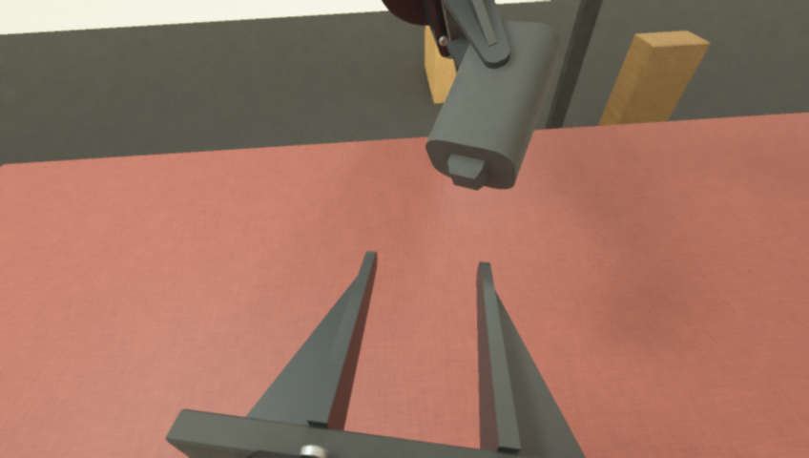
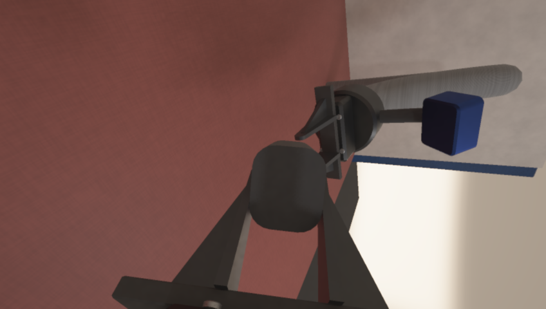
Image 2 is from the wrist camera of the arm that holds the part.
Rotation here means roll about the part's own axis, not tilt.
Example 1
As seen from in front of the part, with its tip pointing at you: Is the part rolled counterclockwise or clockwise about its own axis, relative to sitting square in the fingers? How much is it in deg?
0 degrees
